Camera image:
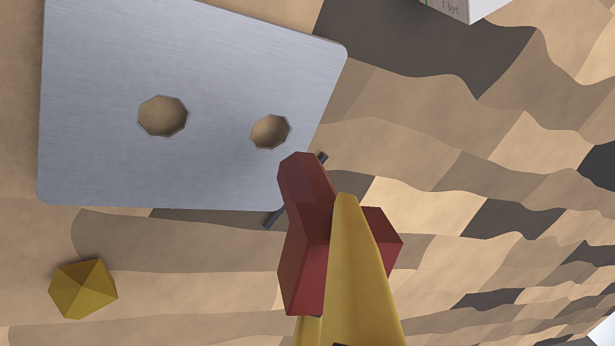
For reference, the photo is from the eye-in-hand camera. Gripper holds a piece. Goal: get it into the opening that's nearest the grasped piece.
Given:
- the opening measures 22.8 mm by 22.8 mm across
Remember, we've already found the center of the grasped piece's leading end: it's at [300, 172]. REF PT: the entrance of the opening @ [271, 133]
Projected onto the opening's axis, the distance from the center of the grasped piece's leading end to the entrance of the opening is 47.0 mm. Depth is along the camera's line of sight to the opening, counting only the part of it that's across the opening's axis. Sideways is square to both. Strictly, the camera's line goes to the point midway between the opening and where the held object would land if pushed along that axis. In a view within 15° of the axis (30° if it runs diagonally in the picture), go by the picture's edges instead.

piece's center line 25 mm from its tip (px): [311, 201]
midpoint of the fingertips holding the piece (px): [327, 246]
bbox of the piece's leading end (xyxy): [277, 151, 322, 191]
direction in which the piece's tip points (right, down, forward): [-0.22, -0.51, 0.83]
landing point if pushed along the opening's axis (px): [270, 123]
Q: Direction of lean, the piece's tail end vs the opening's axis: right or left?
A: left
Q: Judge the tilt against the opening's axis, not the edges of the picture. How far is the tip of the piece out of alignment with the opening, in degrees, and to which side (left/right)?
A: 5 degrees, right
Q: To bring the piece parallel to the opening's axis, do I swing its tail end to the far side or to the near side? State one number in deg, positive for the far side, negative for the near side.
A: 11
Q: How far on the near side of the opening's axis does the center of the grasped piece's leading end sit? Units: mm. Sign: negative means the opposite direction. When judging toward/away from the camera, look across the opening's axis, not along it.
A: 6.5
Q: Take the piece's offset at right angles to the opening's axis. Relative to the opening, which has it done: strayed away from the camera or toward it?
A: toward
